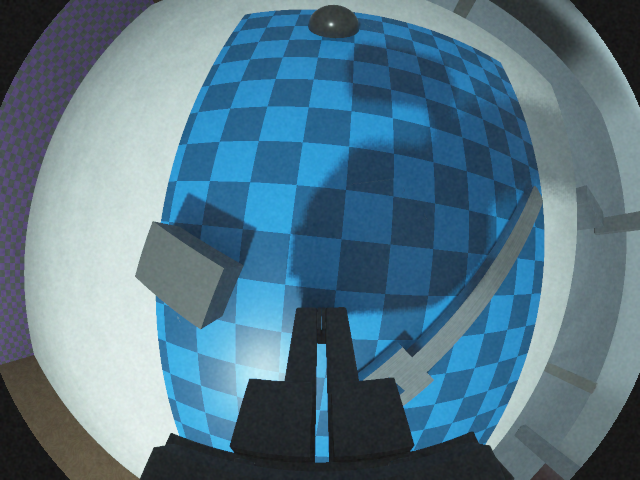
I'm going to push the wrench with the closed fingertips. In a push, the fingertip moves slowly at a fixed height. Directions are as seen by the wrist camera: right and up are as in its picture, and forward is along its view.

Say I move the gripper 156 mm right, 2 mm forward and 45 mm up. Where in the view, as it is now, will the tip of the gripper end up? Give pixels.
[518, 236]

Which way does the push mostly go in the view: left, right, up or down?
right

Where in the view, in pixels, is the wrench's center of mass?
[474, 298]

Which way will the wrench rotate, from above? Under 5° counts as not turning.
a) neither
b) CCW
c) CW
c
